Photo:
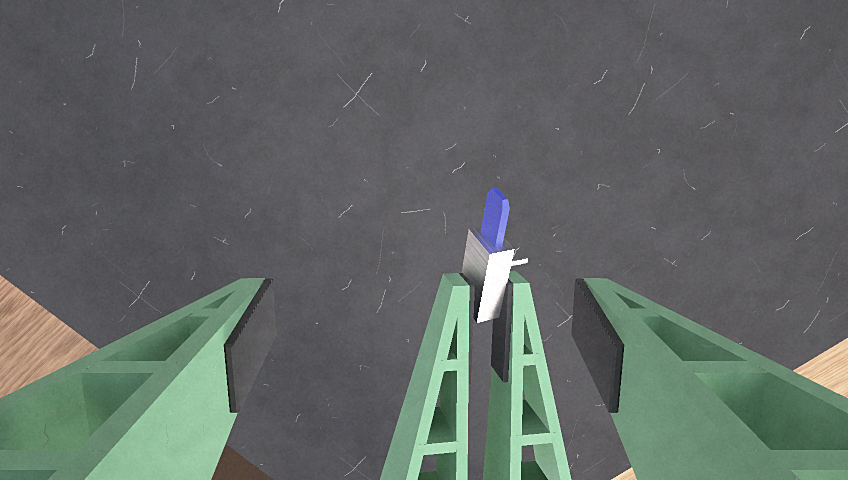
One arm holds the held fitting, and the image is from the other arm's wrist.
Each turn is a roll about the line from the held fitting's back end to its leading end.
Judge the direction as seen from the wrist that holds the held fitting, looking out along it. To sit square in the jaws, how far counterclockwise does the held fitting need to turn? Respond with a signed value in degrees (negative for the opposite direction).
+14
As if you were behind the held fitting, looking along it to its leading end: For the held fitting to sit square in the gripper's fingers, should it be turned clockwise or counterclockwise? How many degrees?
Counterclockwise, 14°
